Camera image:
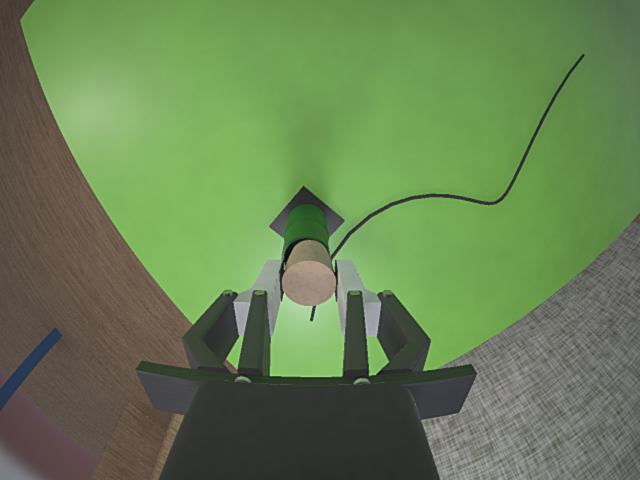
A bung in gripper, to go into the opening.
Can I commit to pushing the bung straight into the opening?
Not yet. Swing the bung's rear end 3 degrees towards the camera, pivoting on its leading end. Move the bung 2.5 mm left and 2.0 mm away from the camera. Then push it straight in.
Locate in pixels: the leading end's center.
[309, 256]
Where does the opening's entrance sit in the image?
[305, 258]
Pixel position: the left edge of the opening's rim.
[283, 258]
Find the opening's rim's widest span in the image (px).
44 px
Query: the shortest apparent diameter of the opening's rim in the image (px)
40 px
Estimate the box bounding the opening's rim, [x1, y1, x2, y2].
[283, 238, 328, 278]
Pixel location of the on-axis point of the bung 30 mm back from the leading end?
[309, 281]
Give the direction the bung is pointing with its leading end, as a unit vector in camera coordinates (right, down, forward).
[-0.01, -0.43, 0.90]
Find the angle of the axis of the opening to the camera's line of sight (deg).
25 degrees
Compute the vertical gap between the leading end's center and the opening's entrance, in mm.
0.9 mm
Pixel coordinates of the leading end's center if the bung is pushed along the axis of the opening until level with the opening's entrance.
[309, 256]
